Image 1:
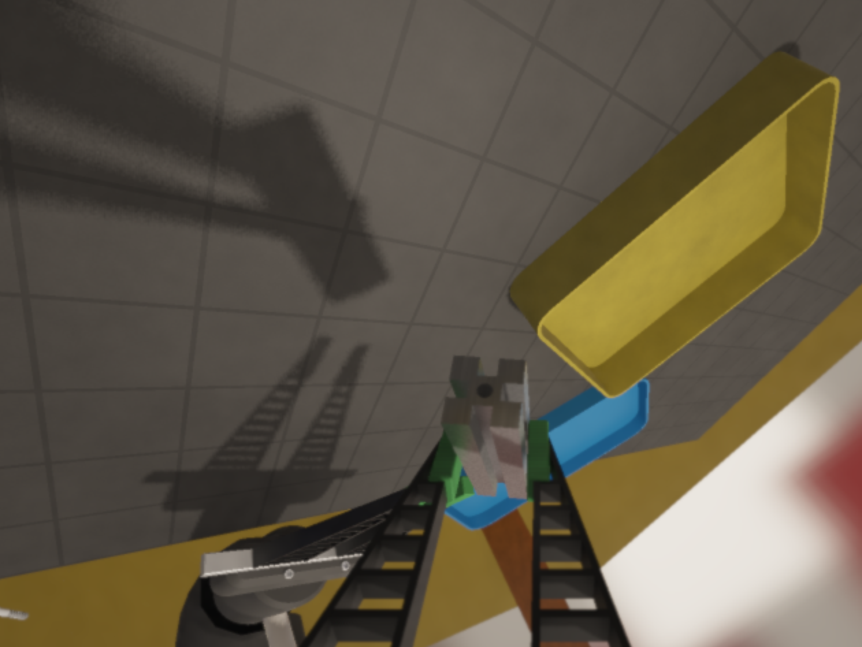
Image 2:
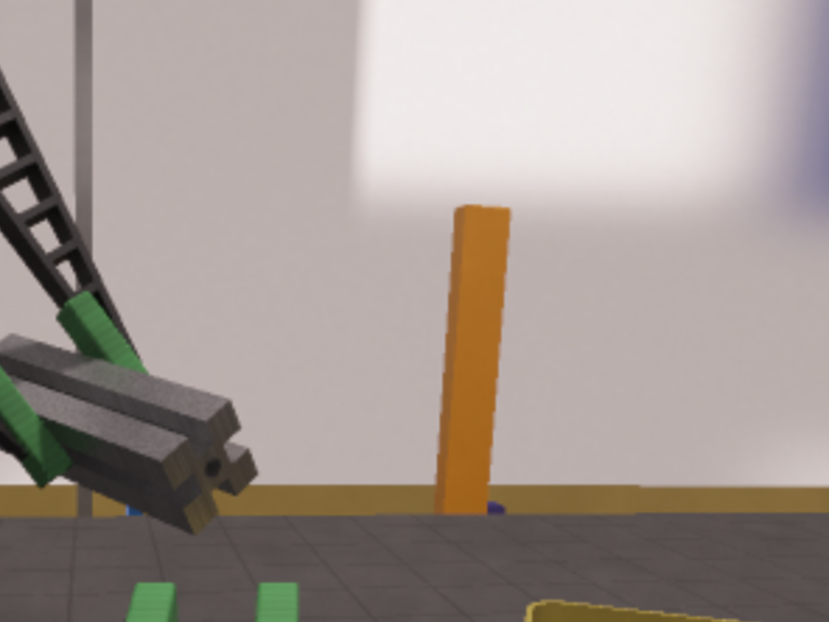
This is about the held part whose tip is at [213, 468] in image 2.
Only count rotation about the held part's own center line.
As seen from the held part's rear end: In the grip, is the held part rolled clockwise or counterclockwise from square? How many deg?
clockwise, 5°
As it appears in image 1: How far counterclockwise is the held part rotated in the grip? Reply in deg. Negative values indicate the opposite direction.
-5
